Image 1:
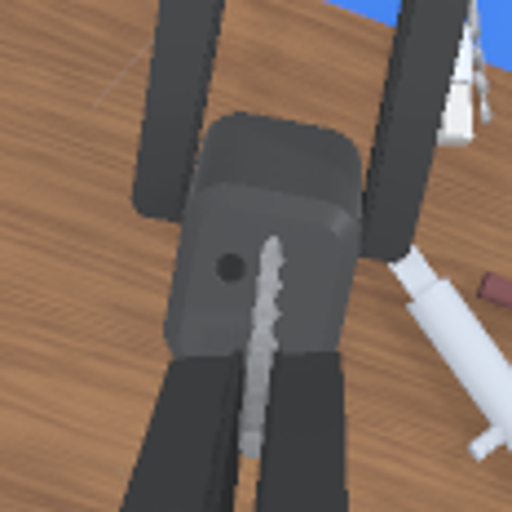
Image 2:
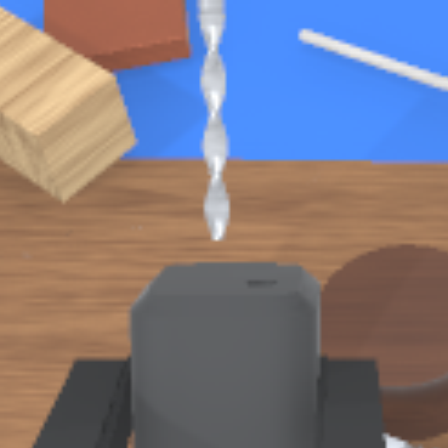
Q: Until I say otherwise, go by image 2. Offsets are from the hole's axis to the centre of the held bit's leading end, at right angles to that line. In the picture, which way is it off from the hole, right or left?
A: left
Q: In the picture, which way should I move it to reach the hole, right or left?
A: right
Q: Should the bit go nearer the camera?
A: No
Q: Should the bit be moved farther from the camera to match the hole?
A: Yes
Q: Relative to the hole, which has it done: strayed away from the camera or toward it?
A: toward
